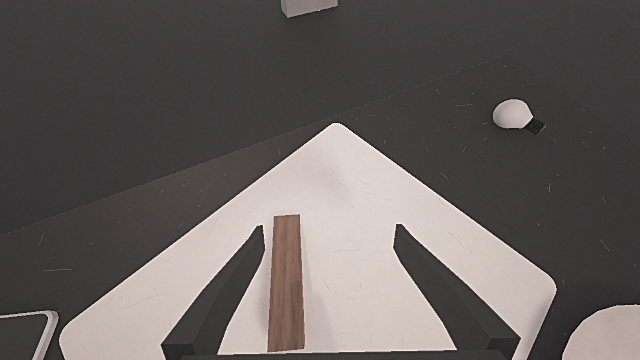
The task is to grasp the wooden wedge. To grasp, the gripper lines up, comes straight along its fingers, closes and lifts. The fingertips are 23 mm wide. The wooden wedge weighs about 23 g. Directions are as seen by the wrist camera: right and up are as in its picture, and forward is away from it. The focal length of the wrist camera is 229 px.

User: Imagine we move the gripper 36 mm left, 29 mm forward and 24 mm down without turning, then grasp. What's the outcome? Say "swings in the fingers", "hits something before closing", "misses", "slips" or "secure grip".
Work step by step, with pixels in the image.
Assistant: Open fingertips: [232, 255] and [345, 253]
Their height above the table: 16 mm
Way in: clear.
The fingers overlap it by 8 mm from their tips.
Width at the pads: 27 mm
Once gripped, the pads press on it head-on.
Weight: about 23 g
Center of mass: [287, 289]
The pads can hold that.
Answer: secure grip

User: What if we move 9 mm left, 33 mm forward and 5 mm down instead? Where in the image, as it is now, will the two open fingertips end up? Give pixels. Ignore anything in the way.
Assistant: [262, 233] and [373, 232]

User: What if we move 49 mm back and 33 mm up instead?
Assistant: [243, 202] and [421, 200]

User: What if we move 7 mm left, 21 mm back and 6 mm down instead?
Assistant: [246, 253] and [393, 251]

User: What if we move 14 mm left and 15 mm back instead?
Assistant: [239, 242] and [381, 241]

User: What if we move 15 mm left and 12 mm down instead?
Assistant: [244, 252] and [375, 250]

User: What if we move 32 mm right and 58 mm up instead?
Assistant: [304, 164] and [434, 163]

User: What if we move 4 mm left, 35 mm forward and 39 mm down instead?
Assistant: [268, 269] and [377, 267]

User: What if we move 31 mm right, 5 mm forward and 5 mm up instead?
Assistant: [303, 230] and [430, 229]
